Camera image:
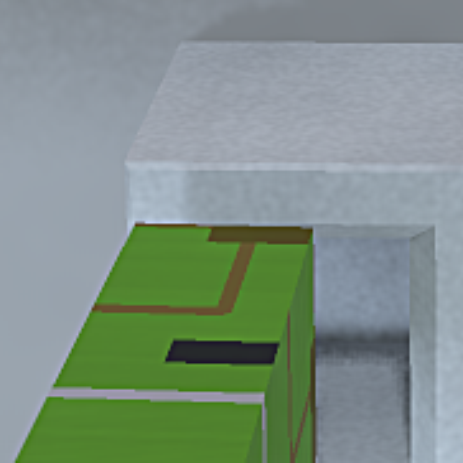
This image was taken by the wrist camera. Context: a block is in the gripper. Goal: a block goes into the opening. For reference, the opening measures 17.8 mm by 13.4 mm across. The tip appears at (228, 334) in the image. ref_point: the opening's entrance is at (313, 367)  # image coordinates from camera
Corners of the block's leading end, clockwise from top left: (148, 228), (303, 232), (307, 438), (155, 433)
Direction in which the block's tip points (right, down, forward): [0.06, -0.20, 0.98]
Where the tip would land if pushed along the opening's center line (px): (244, 275)
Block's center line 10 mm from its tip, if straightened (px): (206, 415)
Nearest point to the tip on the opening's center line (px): (302, 431)
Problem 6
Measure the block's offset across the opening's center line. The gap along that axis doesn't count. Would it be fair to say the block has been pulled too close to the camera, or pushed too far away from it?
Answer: pulled
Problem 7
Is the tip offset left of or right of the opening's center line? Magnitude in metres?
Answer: 0.006 m left
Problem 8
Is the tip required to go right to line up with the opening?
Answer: Yes
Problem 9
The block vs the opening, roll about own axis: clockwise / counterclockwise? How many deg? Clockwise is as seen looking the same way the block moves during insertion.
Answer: 0°
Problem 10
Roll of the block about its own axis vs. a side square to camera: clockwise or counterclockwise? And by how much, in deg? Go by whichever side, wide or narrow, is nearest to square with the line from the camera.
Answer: 19° counterclockwise
